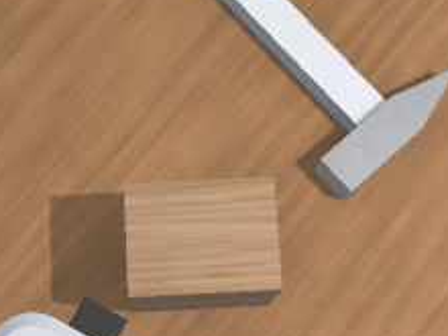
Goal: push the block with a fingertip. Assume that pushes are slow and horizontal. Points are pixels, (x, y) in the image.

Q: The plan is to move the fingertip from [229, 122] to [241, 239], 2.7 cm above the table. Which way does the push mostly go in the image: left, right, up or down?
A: down

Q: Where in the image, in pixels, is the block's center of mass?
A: [200, 248]

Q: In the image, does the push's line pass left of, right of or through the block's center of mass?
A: Right of it

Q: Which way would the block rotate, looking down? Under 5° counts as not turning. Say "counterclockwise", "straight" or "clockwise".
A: clockwise
